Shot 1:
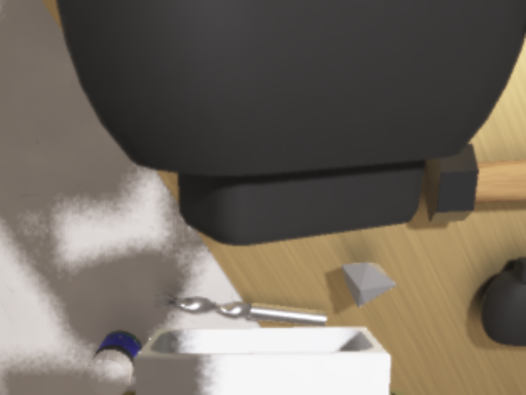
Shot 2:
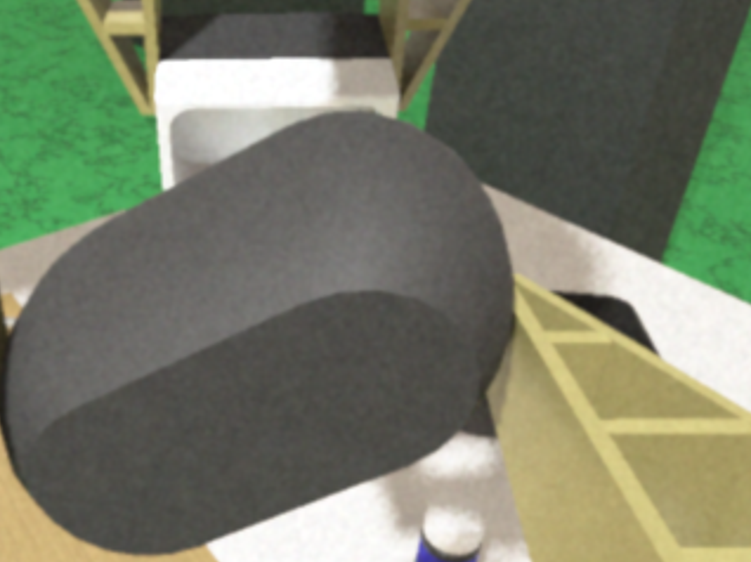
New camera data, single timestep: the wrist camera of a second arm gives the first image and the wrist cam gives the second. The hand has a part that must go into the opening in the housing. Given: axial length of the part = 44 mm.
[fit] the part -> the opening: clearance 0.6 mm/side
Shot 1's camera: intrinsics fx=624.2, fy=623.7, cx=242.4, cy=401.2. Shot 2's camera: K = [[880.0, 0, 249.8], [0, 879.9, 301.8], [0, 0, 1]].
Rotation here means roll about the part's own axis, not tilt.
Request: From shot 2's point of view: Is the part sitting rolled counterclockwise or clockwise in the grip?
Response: Counterclockwise
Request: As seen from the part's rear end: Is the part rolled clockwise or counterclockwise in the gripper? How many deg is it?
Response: 30° counterclockwise
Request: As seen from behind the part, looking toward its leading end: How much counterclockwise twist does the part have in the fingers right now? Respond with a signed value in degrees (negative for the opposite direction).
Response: 30
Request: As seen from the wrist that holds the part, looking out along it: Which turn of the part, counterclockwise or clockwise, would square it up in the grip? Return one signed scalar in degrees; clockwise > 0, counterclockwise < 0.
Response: 30
